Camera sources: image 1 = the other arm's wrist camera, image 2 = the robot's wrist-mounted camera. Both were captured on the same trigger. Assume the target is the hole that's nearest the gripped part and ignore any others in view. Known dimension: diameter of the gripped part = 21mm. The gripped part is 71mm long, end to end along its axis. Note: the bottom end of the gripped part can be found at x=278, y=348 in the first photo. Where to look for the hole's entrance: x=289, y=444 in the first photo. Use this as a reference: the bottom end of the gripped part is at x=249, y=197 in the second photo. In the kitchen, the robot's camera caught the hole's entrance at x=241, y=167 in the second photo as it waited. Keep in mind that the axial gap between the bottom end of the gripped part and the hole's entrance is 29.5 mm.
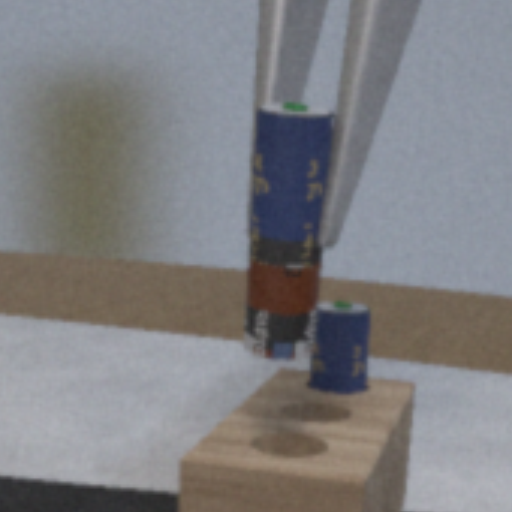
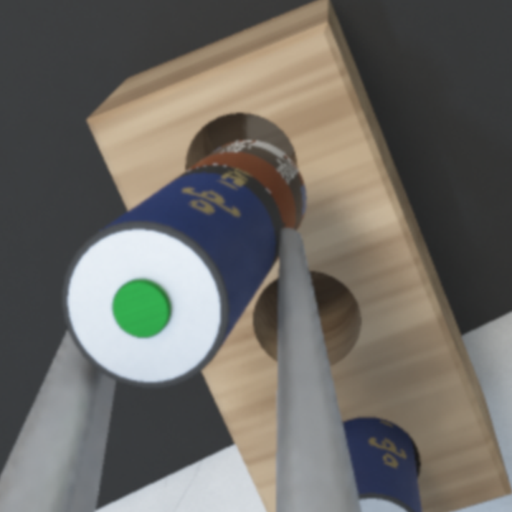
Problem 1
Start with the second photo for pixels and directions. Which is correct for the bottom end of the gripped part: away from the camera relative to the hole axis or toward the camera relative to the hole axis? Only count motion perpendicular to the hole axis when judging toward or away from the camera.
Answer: toward

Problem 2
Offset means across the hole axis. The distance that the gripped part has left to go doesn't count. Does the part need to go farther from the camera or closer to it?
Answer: Farther from the camera, by 3.4 mm.

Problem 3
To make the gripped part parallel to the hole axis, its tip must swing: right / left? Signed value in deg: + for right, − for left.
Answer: -7.7

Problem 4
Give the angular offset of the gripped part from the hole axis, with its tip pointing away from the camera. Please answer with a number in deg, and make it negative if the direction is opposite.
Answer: 3.6

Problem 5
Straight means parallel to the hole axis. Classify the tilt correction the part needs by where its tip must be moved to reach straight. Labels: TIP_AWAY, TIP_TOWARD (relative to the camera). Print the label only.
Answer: TIP_TOWARD

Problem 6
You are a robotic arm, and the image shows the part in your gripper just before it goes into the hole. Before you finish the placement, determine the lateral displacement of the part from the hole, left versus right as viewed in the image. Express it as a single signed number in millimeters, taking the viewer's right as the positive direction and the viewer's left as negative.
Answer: +3.1 mm

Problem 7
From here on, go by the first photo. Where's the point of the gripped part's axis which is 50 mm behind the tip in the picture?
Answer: x=290, y=180

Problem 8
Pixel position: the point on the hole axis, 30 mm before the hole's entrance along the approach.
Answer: x=294, y=347

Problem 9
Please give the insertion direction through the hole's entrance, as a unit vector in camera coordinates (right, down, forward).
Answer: [-0.02, 0.96, 0.29]

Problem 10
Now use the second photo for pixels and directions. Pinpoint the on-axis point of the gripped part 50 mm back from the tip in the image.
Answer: x=183, y=265

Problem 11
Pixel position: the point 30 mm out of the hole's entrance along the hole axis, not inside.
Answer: x=228, y=210

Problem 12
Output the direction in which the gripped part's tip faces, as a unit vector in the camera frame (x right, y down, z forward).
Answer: [0.21, -0.20, 0.96]

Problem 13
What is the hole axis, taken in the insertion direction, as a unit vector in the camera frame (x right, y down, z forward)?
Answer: [0.10, -0.29, 0.95]

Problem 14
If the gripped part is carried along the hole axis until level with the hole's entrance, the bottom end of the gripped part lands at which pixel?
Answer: x=259, y=156

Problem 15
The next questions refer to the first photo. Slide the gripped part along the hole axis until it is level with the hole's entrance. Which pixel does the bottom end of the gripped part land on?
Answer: x=274, y=443
